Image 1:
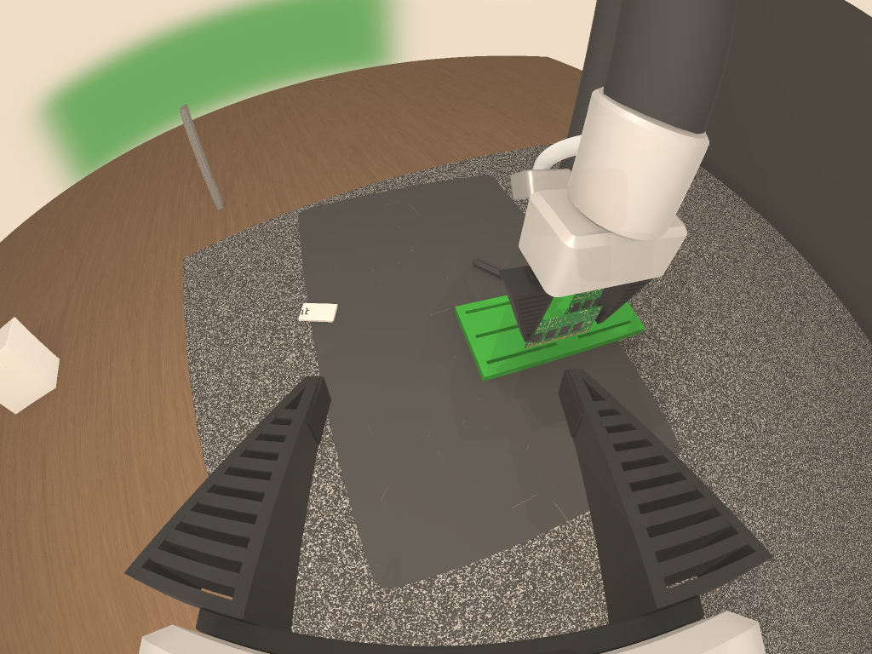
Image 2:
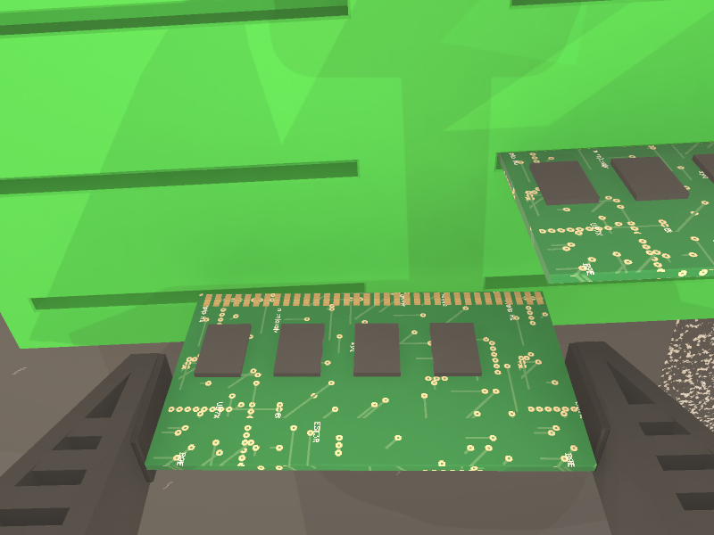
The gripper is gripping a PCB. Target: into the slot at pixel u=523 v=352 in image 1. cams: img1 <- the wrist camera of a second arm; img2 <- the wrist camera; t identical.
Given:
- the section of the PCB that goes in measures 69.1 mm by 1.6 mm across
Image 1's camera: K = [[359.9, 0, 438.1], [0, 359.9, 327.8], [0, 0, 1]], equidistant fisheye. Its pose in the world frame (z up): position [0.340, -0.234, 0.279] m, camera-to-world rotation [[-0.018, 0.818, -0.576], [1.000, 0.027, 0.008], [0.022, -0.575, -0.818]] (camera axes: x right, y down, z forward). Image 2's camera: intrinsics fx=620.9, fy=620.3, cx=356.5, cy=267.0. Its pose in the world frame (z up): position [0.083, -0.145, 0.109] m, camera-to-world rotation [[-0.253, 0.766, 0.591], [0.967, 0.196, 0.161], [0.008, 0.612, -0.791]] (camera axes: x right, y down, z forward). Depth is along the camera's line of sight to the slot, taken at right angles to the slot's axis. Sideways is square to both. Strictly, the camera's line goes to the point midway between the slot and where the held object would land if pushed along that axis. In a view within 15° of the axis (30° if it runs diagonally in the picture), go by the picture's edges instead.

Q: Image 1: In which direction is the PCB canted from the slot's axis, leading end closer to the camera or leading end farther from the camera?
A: Farther

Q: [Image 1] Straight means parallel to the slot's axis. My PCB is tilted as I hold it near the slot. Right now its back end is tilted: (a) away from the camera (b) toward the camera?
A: b

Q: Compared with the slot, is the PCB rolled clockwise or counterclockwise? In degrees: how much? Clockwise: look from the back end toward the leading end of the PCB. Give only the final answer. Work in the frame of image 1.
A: Clockwise, 1°

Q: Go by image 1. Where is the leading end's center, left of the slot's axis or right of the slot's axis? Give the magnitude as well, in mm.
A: Right, 23 mm

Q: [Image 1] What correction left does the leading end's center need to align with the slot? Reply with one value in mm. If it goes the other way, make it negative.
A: 23

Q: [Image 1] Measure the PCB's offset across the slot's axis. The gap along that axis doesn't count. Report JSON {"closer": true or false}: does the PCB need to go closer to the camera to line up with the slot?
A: {"closer": true}

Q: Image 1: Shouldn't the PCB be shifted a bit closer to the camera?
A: Yes
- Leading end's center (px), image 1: (557, 339)
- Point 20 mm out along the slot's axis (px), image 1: (528, 340)
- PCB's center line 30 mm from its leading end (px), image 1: (566, 320)
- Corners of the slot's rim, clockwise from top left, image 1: (486, 360), (555, 341), (557, 344), (487, 364)
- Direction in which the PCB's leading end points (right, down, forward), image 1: [0.00, 0.55, 0.84]
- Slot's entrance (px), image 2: (197, 297)
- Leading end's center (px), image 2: (369, 294)
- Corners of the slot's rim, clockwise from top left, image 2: (29, 299), (364, 284), (364, 296), (35, 311)
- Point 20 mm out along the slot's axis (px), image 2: (176, 367)
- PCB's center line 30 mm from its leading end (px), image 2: (368, 415)
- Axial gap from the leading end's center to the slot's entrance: 4 mm
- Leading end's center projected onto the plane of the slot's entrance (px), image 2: (369, 282)
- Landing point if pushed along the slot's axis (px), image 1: (556, 341)

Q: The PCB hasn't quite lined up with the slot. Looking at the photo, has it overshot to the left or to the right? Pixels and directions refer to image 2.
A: It has overshot to the right.

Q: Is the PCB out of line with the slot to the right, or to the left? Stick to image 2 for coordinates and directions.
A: right
